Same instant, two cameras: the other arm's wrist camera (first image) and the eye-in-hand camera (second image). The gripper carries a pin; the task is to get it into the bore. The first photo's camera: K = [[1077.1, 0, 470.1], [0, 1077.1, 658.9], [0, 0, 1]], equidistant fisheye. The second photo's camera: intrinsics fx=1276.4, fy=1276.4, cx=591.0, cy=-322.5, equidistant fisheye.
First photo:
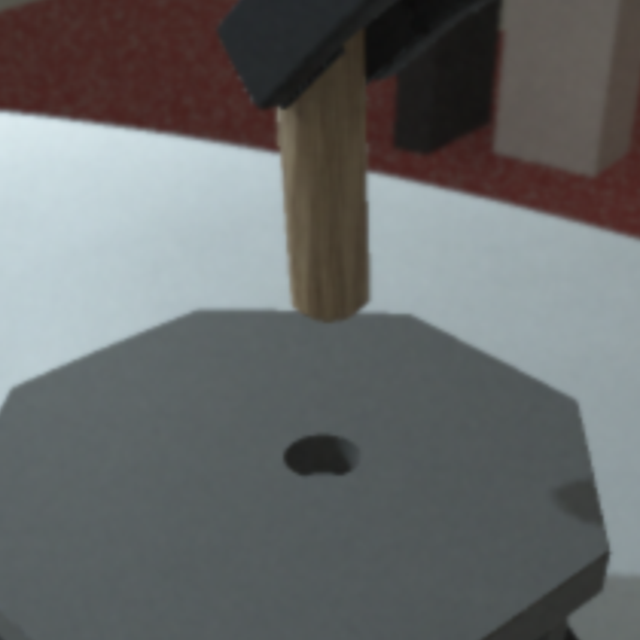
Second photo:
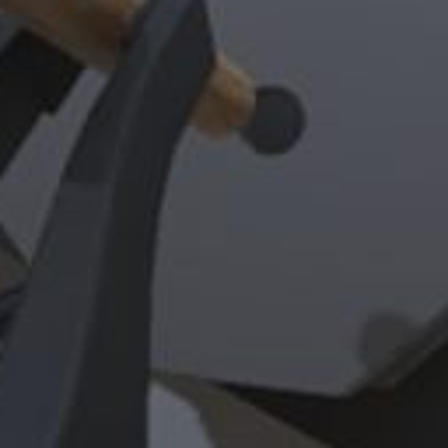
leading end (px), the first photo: [331, 310]
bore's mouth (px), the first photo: [322, 456]
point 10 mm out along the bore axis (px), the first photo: [322, 402]
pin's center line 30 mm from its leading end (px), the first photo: [321, 111]
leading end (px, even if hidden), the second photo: [223, 103]
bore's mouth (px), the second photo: [270, 120]
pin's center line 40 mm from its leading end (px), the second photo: [116, 29]
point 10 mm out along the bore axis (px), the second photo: [254, 110]
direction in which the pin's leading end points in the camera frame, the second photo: [0.07, 0.52, 0.85]
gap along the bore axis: 26.6 mm
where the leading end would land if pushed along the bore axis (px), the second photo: [268, 132]
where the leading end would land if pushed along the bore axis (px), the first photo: [330, 462]
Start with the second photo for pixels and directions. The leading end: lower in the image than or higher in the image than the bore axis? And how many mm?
lower, 2.1 mm
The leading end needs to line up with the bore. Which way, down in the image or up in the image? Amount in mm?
up, 2.1 mm
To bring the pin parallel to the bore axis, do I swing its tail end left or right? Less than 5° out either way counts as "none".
none
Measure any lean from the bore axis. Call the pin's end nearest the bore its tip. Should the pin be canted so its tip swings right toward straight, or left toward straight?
Left
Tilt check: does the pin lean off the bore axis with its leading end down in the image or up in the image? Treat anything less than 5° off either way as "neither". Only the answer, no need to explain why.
neither
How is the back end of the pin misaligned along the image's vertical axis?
Tilted up
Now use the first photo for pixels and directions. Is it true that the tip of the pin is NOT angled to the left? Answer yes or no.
yes
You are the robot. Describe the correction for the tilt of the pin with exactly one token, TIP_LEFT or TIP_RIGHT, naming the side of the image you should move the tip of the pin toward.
TIP_LEFT
